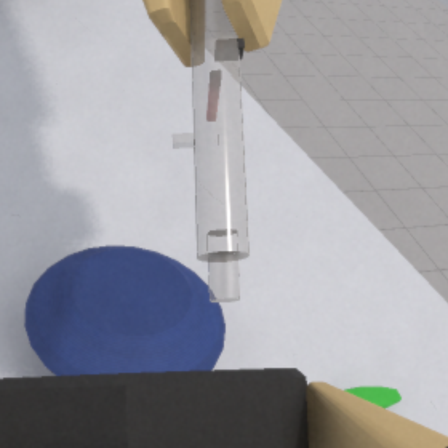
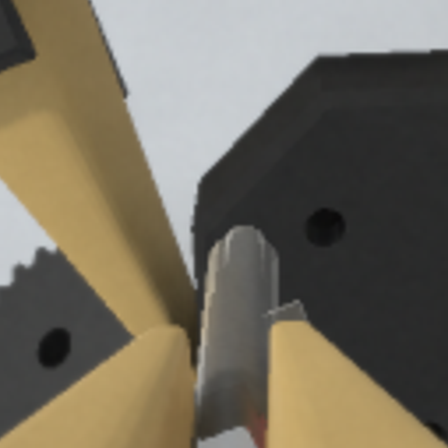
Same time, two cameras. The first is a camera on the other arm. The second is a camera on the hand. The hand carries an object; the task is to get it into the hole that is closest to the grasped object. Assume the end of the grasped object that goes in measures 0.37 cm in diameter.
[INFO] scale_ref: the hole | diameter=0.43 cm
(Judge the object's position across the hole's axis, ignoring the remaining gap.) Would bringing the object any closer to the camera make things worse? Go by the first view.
Yes
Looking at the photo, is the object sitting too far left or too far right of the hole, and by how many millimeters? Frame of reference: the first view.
Too far right, 6.7 mm
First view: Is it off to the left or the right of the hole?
right
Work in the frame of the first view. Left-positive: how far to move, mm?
6.7 mm
